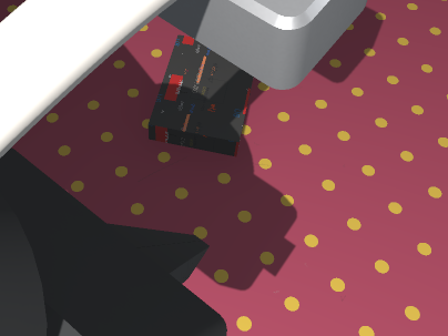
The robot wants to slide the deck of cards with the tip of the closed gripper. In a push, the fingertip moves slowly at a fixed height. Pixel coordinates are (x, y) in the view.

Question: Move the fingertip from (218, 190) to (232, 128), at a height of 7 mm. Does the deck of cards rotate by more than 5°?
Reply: Yes
